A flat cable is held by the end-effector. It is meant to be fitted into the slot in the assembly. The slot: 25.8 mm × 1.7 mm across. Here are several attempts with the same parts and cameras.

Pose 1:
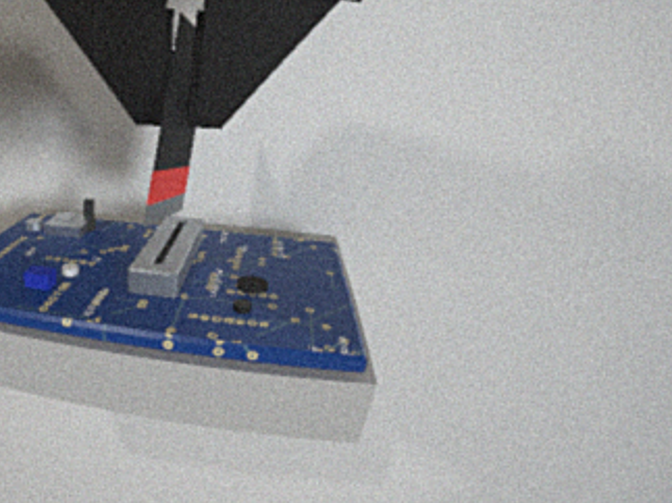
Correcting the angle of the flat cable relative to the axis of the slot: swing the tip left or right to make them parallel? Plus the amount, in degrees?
Right, 8°
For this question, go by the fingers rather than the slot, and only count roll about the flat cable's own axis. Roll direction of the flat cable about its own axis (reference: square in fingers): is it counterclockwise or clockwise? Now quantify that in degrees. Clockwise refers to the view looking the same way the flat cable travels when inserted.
Clockwise, 17°
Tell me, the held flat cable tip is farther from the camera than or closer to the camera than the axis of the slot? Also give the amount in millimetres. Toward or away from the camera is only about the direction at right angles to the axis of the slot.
Closer, 5.6 mm
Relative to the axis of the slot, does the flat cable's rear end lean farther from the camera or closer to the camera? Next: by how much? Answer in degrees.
Farther, 7°
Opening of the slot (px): [170, 240]

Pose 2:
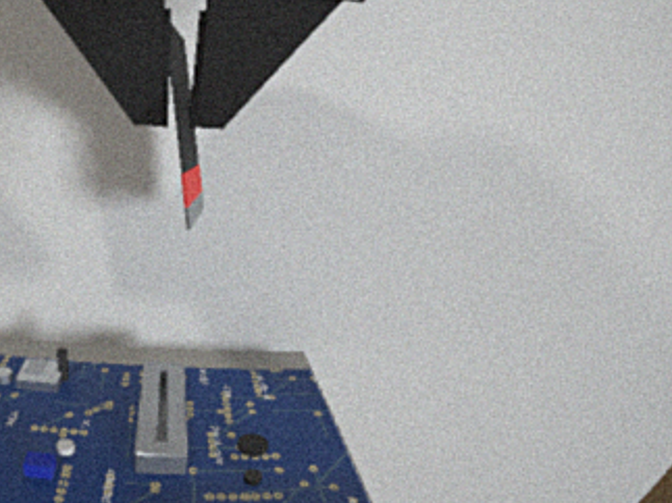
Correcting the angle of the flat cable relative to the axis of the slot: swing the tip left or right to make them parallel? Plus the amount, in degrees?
Left, 9°
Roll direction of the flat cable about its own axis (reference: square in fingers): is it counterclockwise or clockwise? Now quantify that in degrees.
Clockwise, 10°
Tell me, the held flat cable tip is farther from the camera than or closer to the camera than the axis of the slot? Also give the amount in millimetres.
Farther, 10.1 mm
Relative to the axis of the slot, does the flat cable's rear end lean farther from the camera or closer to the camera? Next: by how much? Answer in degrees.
Farther, 5°
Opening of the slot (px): [162, 402]
